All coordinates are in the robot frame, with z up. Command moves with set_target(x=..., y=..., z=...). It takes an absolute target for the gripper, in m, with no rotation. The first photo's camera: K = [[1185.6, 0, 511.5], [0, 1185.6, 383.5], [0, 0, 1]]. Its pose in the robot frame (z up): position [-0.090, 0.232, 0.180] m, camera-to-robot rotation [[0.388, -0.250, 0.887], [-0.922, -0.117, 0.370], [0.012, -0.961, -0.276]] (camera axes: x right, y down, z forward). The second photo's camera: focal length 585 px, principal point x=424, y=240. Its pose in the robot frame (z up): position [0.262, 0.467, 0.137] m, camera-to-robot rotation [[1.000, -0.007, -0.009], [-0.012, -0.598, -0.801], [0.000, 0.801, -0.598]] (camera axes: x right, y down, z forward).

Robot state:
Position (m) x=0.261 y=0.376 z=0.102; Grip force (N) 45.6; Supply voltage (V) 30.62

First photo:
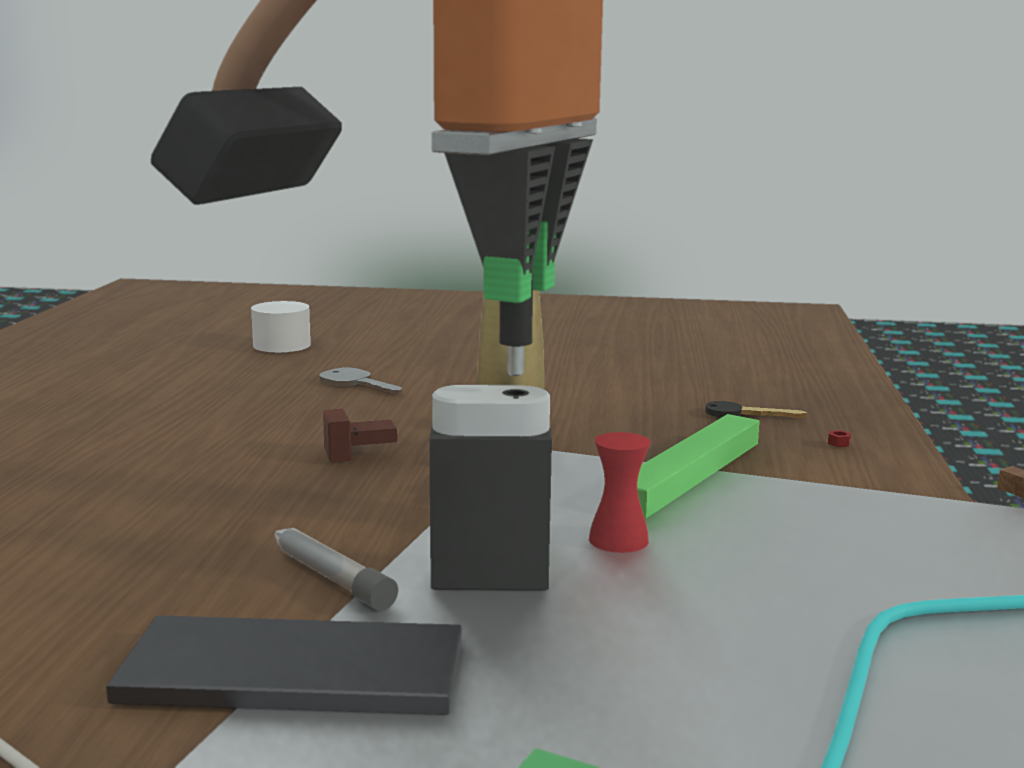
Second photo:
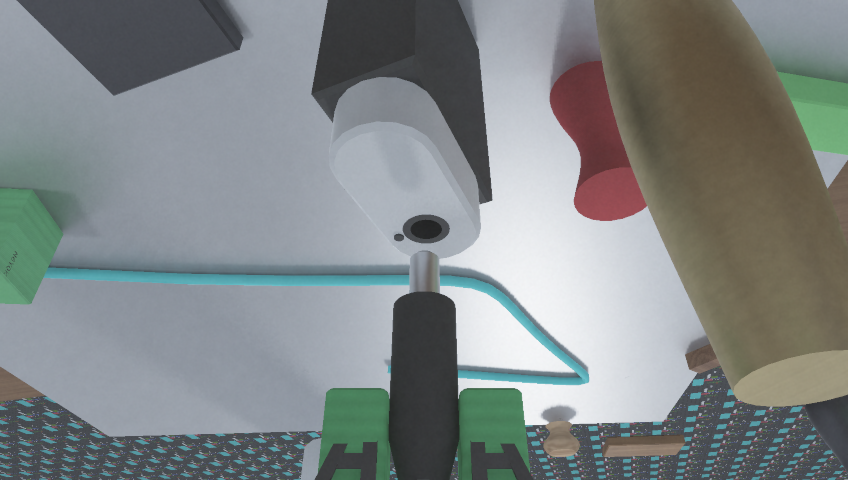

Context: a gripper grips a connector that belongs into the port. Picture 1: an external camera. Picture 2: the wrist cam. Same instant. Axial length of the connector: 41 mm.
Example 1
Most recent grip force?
45.6 N

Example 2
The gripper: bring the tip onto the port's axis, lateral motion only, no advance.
set_target(x=0.261, y=0.376, z=0.102)
